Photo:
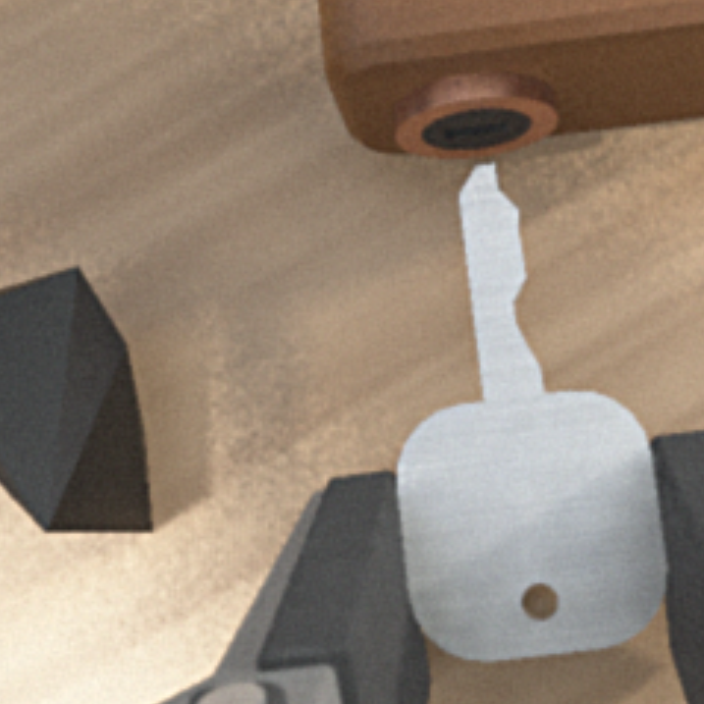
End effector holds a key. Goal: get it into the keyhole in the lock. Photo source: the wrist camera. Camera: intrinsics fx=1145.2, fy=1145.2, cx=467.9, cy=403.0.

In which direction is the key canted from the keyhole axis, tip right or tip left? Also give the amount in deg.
0.3 degrees left

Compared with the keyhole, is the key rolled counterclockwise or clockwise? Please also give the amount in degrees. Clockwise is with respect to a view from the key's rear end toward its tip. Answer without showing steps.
1.6 degrees counterclockwise

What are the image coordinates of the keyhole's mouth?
(476, 130)

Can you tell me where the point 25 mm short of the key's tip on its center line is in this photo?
(513, 387)

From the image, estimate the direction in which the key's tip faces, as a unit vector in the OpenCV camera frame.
[-0.12, -0.99, 0.12]

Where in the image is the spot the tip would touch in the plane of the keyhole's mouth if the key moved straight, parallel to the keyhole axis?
(481, 131)

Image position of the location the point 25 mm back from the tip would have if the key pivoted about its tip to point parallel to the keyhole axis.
(512, 387)

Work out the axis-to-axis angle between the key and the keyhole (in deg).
0.3
